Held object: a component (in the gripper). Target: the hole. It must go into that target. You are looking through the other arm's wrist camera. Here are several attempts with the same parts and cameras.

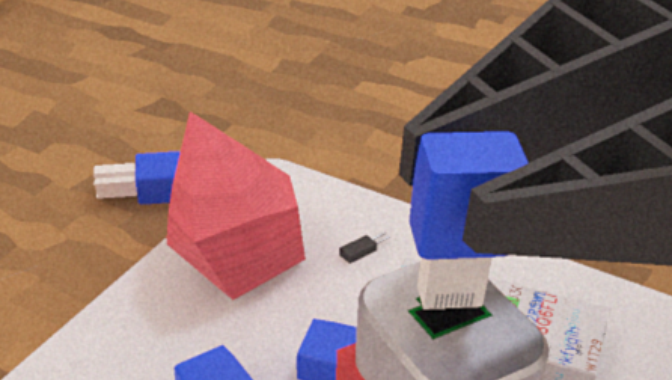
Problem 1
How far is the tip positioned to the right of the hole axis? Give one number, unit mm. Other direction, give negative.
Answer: -0.5
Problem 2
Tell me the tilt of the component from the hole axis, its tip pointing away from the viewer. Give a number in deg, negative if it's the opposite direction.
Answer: 0.8
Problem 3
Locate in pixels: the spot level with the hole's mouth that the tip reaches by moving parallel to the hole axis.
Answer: (447, 308)

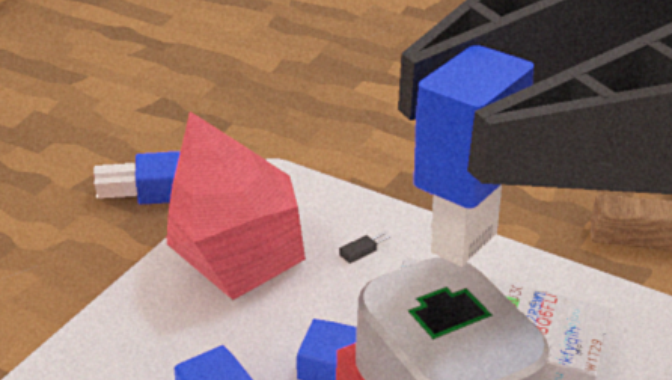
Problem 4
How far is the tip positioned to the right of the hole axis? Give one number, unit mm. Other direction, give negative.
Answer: 0.9
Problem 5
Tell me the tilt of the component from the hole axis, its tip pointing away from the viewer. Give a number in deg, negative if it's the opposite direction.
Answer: -0.1
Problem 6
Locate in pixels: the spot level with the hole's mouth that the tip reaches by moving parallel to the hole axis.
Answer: (453, 323)

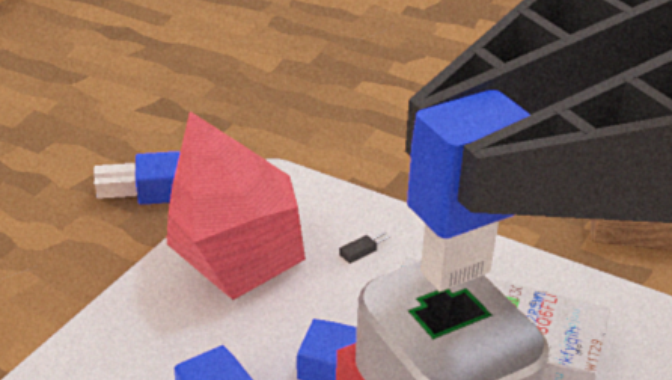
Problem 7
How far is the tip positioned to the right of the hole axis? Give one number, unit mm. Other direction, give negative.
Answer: 0.0
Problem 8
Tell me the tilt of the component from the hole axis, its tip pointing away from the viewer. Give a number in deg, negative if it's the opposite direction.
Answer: 0.0
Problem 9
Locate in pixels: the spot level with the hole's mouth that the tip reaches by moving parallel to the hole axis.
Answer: (450, 313)

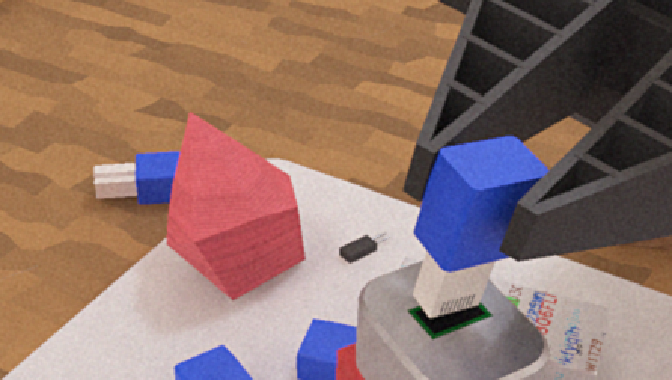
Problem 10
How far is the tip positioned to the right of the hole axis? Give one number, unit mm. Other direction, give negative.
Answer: -1.2
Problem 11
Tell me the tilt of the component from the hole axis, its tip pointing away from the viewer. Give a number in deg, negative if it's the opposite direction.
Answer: 0.7
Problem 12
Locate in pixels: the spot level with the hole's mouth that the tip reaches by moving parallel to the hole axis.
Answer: (444, 306)

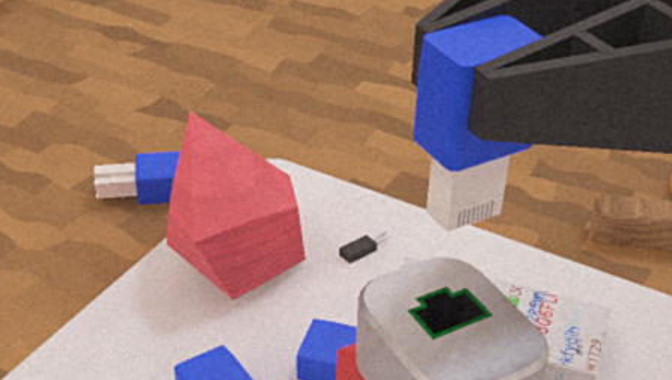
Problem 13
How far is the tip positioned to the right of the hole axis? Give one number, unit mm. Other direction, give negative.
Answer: 0.1
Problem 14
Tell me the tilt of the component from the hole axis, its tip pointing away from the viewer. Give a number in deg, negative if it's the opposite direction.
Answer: -0.2
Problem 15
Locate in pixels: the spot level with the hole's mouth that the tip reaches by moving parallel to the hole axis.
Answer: (450, 313)

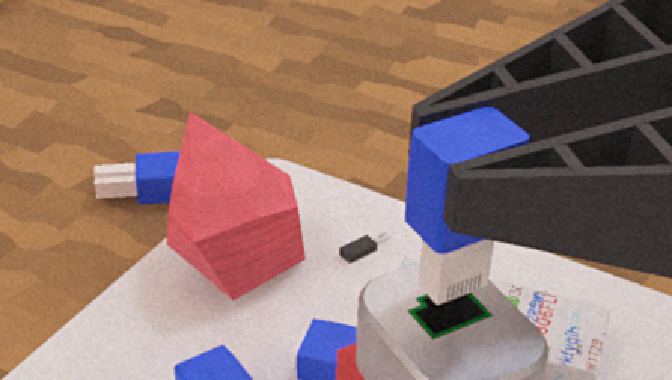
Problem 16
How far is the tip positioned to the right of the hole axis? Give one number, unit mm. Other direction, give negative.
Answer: -0.1
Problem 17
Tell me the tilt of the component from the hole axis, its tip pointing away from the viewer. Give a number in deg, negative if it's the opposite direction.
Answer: 0.6
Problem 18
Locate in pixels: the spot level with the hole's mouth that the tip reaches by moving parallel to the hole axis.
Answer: (449, 313)
